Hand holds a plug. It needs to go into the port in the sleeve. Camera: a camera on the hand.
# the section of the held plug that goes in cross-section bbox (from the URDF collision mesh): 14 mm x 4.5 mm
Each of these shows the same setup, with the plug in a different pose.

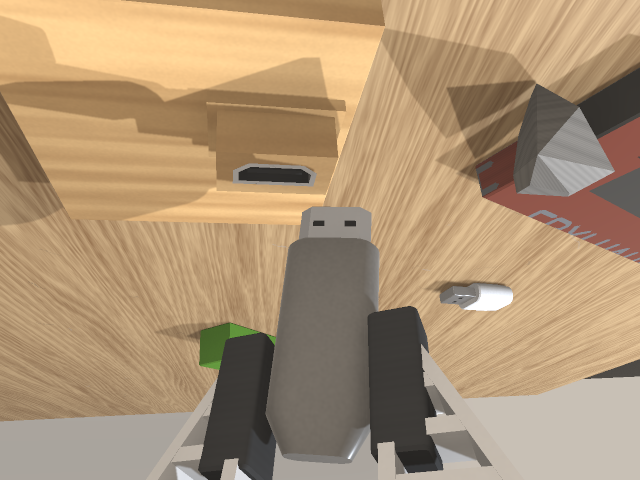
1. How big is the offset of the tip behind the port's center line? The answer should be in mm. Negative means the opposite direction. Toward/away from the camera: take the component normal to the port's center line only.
3
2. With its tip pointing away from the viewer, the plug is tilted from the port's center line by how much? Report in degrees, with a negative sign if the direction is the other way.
8
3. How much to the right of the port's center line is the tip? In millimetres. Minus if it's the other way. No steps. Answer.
12
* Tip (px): [336, 212]
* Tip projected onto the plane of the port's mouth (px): [333, 179]

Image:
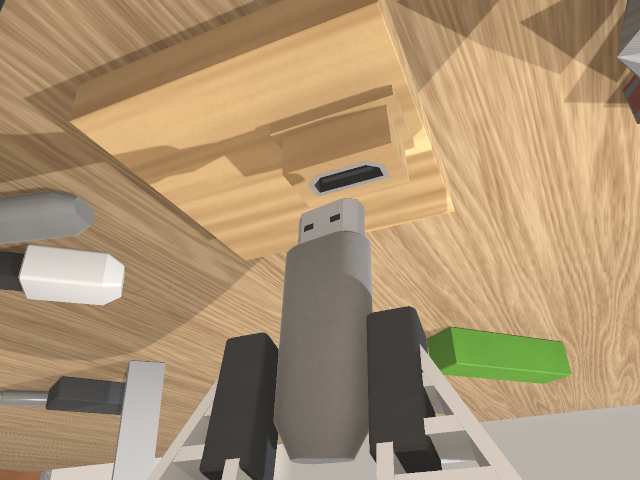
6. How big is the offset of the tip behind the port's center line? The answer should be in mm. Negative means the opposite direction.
-1
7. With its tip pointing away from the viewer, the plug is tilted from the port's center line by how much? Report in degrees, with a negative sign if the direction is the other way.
3
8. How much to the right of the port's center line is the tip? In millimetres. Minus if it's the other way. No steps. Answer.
-4
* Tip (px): [328, 210]
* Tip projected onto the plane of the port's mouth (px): [326, 175]

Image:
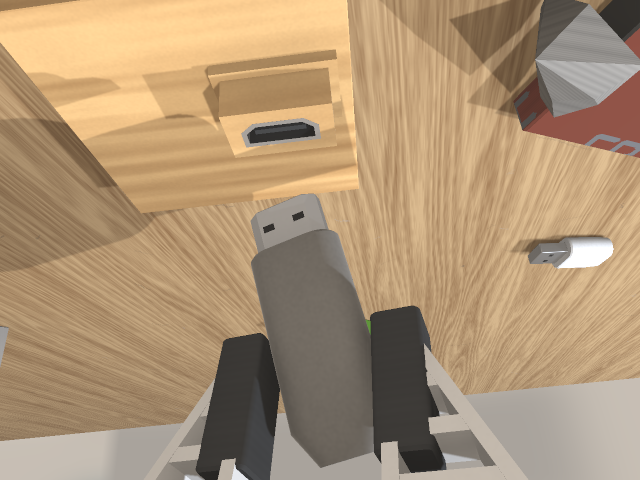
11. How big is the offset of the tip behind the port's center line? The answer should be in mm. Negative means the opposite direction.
-2
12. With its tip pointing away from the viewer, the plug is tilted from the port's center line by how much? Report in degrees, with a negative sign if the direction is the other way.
-2
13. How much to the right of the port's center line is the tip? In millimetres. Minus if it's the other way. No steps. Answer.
0
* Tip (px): [282, 207]
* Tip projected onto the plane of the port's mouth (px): [279, 127]

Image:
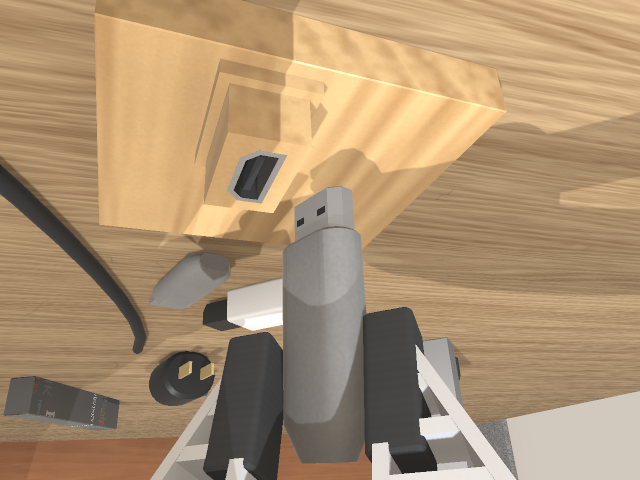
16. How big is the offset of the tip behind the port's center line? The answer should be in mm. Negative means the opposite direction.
8
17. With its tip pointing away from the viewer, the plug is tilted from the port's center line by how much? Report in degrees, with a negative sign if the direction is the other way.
-3
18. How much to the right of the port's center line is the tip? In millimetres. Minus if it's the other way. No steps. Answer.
12
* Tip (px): [318, 199]
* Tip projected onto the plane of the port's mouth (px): [318, 197]

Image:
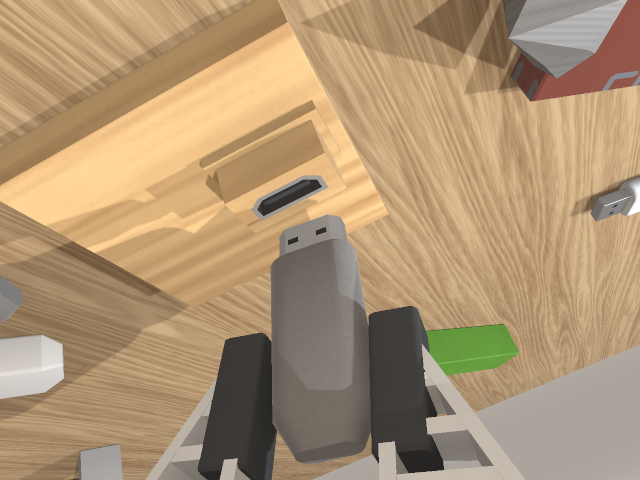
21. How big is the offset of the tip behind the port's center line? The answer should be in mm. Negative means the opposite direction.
2
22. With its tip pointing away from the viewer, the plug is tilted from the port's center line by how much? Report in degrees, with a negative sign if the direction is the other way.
12
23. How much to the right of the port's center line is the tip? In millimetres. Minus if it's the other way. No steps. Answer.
2
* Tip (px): [310, 227]
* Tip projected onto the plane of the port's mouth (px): [299, 197]

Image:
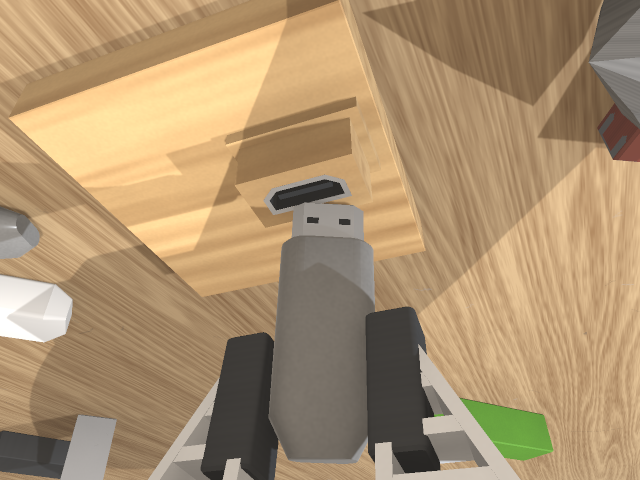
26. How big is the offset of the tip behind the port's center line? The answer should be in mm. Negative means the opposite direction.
4
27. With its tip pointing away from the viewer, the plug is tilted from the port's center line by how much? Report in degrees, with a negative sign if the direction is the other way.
-6
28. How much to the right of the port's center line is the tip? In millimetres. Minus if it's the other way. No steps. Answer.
5
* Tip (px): [328, 209]
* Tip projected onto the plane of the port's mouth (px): [328, 207]

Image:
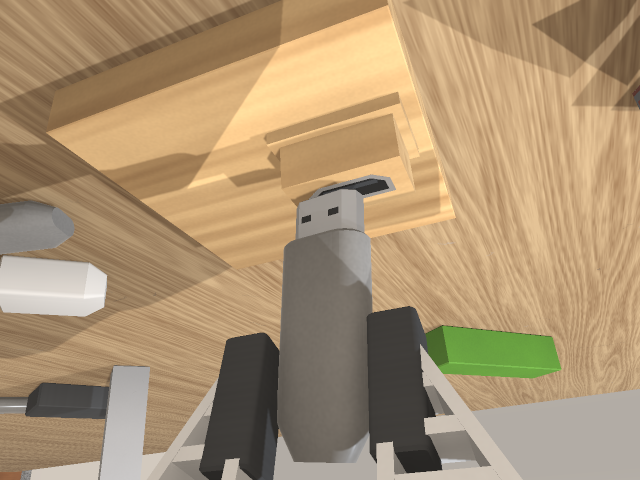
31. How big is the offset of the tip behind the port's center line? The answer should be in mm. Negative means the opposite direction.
-1
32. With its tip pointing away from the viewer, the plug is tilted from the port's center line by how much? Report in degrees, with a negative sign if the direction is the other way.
-4
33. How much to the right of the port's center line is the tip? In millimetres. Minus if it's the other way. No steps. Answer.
-5
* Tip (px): [326, 199]
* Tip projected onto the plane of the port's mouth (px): [325, 189]

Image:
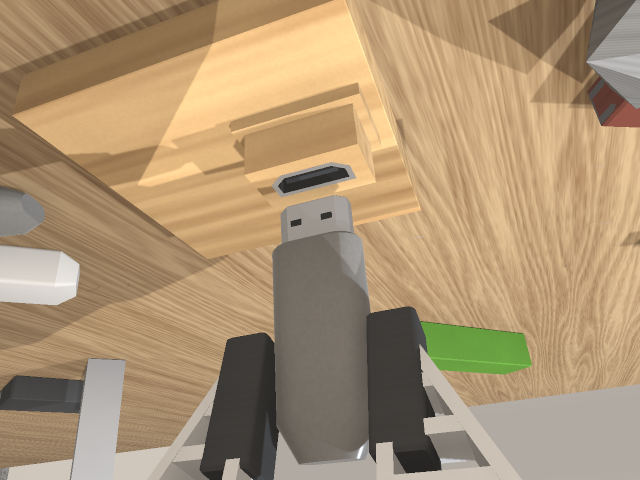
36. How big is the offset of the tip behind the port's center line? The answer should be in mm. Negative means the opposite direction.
0
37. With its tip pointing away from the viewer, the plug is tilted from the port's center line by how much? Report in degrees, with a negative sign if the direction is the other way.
0
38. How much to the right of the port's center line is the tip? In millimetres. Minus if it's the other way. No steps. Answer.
0
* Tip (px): [313, 205]
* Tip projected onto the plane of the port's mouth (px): [311, 178]
